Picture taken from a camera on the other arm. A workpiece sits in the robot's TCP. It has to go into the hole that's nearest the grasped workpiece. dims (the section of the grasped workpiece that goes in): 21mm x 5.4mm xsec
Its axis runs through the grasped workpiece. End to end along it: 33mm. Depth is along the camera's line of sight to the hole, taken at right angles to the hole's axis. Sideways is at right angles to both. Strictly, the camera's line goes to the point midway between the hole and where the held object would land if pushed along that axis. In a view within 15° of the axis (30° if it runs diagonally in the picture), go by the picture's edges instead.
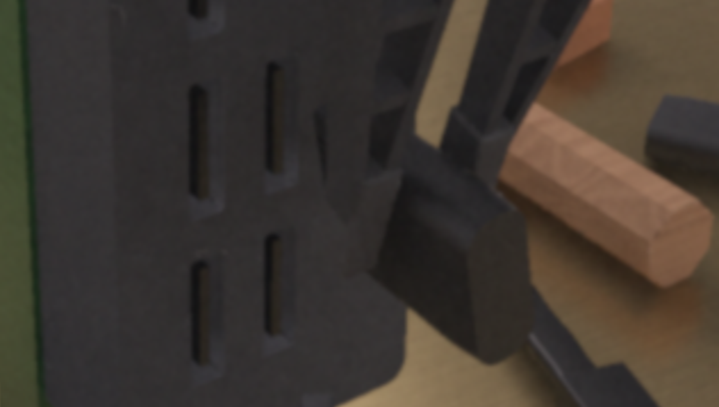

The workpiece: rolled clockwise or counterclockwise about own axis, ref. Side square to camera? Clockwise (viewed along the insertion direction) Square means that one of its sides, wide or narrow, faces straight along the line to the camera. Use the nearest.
Clockwise
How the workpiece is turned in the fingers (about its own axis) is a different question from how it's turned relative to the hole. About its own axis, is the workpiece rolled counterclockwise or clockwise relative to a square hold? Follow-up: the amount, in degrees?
Counterclockwise, 12.0°
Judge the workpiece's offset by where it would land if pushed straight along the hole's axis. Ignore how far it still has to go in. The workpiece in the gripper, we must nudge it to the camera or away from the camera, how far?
Away from the camera, 1.8 mm.
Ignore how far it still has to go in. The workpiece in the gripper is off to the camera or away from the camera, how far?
To the camera, 1.8 mm.
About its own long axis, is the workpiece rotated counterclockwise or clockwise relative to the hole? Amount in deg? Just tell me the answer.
Counterclockwise, 12.0°
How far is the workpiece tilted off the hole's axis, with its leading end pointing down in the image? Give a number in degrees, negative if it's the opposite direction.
-1.1
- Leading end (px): (337, 163)
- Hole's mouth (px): (281, 124)
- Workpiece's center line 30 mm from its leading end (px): (484, 276)
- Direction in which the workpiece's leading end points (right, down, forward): [-0.58, -0.31, 0.75]
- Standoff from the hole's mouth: 15.0 mm
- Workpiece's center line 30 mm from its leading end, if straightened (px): (484, 270)
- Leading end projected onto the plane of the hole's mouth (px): (274, 119)
